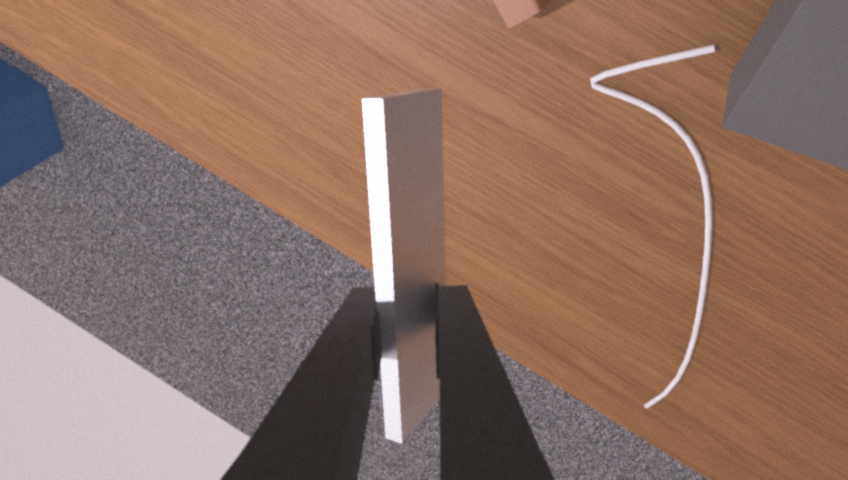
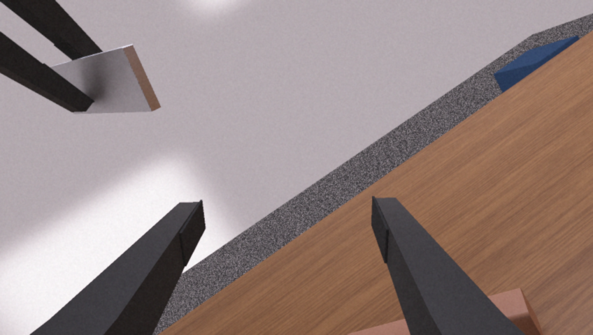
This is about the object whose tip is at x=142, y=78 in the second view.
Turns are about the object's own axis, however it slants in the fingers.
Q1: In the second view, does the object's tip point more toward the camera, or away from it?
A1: Toward
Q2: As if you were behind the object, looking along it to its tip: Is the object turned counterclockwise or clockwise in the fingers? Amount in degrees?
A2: Counterclockwise, 27 degrees
